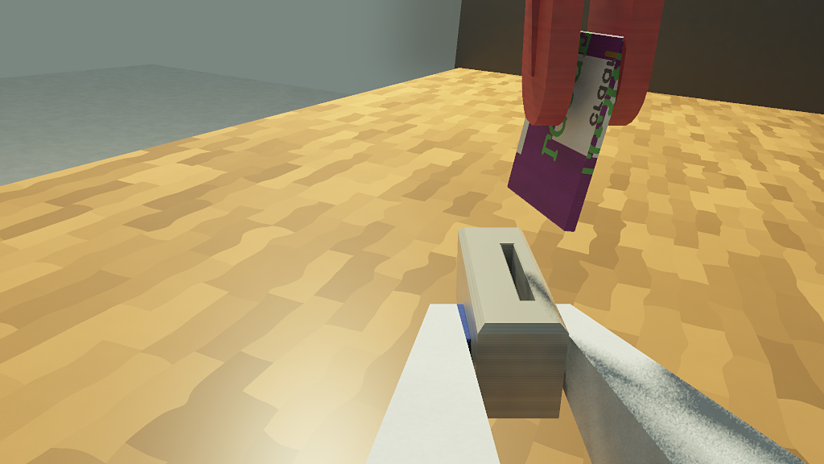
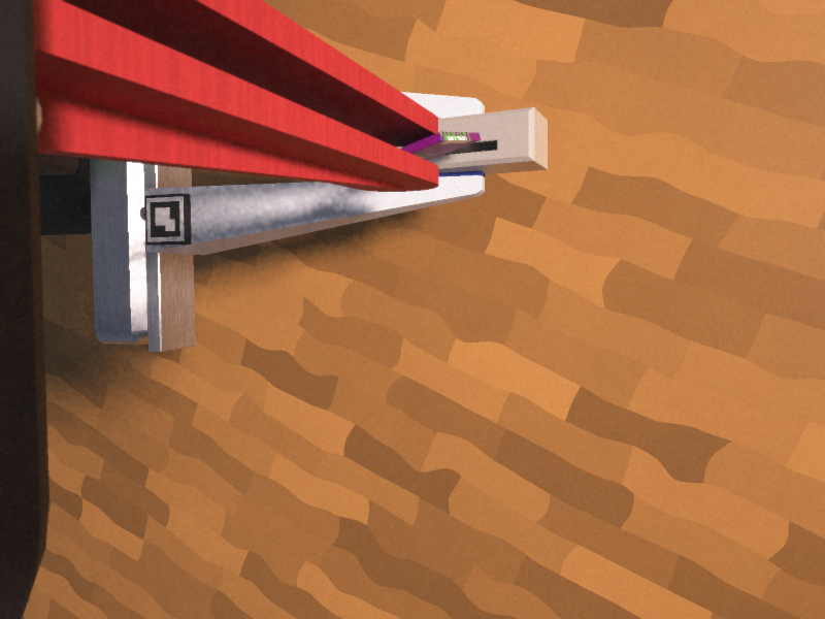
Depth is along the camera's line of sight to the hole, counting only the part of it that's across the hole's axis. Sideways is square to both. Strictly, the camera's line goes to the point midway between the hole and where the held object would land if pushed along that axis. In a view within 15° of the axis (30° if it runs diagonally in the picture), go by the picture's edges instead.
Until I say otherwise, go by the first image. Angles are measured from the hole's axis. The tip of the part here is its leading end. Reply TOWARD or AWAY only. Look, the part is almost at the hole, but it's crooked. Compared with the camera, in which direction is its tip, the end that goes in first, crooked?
TOWARD
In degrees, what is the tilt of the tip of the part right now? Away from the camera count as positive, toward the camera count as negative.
-4.9°
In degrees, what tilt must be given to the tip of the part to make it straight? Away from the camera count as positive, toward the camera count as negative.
+4.9°
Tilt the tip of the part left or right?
Right
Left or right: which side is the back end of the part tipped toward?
Right
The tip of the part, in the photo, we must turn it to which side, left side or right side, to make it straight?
right
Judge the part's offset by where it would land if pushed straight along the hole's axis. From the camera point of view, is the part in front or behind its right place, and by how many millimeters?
Behind, 1 mm
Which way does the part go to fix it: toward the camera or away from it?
Toward the camera, 1 mm.
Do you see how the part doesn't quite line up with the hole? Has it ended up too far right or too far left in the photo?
It's ended up too far right.
